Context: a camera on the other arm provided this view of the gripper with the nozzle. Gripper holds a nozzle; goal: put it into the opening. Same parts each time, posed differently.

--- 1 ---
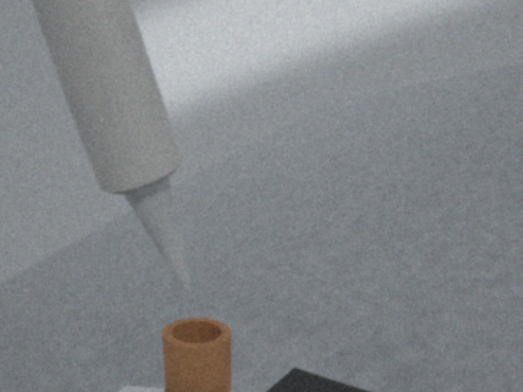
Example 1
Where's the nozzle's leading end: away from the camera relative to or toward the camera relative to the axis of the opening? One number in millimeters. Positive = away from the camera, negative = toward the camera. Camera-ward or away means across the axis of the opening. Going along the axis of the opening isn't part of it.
0
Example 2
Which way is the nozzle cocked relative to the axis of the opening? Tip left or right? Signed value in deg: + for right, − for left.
18.6
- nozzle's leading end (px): [187, 287]
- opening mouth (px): [196, 331]
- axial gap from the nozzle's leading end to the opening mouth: 9 mm

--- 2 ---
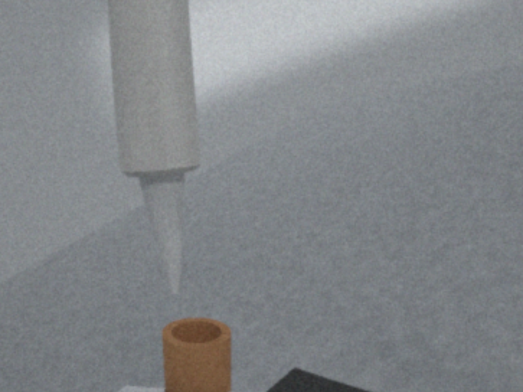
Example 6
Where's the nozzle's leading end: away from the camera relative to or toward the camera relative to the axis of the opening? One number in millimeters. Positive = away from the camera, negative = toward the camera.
2
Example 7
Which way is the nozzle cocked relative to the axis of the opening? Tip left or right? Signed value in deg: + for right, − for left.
5.5
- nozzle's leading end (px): [175, 292]
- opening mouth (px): [196, 331]
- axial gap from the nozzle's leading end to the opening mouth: 7 mm

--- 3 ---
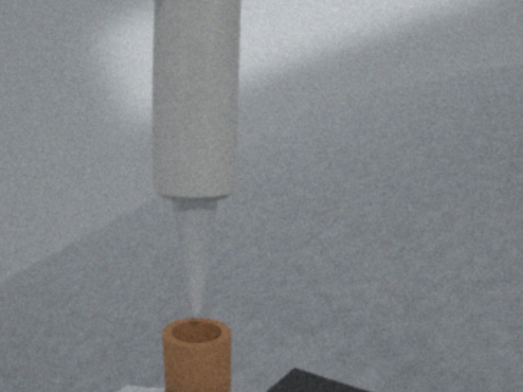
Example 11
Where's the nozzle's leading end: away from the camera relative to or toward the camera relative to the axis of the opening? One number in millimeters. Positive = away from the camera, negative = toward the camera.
0
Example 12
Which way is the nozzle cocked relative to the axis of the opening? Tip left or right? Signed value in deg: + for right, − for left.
0.0
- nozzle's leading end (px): [196, 312]
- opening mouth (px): [196, 331]
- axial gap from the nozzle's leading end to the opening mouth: 4 mm

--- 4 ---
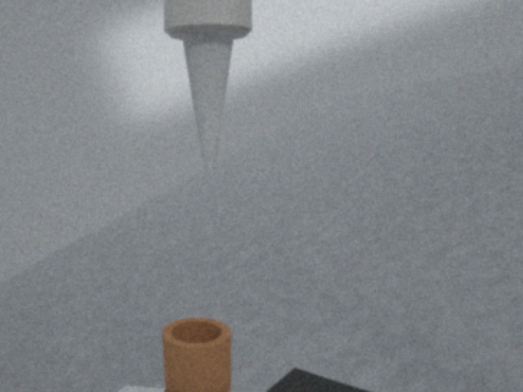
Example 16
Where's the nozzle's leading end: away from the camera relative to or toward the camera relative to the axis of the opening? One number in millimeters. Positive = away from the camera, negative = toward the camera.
-3
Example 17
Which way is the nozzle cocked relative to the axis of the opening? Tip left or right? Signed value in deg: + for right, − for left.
1.6
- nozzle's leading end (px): [209, 171]
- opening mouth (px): [196, 331]
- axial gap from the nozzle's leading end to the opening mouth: 30 mm

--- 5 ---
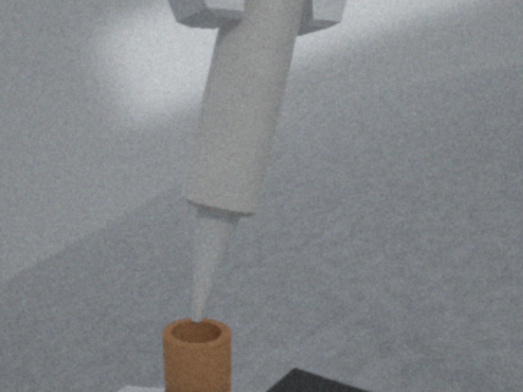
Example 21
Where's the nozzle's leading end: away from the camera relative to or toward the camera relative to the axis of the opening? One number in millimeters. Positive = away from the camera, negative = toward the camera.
4
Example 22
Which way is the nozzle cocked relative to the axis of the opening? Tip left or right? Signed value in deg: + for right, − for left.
-11.8
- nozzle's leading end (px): [196, 320]
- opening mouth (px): [196, 331]
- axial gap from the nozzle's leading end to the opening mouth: 0 mm

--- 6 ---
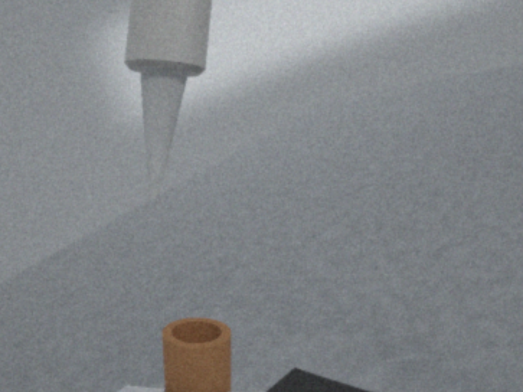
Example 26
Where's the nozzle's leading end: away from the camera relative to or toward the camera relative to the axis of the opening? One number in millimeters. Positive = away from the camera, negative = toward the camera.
3
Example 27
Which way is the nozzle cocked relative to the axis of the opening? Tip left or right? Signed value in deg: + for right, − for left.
-4.4
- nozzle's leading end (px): [154, 198]
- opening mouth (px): [196, 331]
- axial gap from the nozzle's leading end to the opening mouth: 24 mm

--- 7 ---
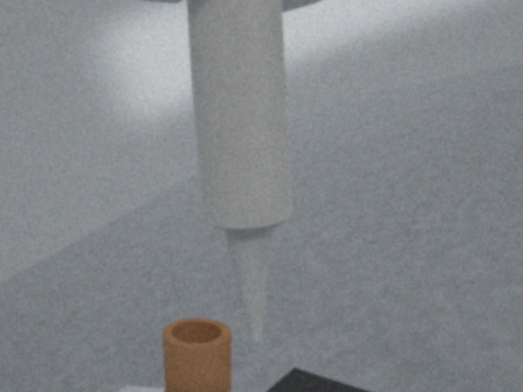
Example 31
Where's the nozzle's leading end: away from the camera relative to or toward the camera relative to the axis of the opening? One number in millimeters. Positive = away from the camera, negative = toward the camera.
-5
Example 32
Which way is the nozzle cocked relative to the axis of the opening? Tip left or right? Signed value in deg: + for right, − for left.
4.6
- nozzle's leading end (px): [256, 339]
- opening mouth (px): [196, 331]
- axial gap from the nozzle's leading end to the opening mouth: 1 mm

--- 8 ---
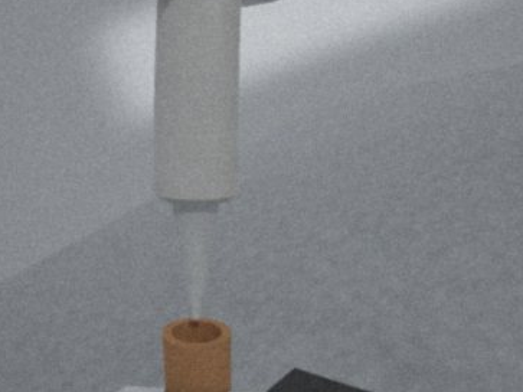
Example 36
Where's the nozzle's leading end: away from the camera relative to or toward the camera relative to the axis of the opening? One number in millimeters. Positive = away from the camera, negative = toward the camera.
0
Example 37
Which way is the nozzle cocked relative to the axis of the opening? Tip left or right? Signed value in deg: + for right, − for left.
-0.2
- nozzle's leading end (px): [196, 317]
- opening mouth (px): [196, 331]
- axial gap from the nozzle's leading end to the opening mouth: 3 mm
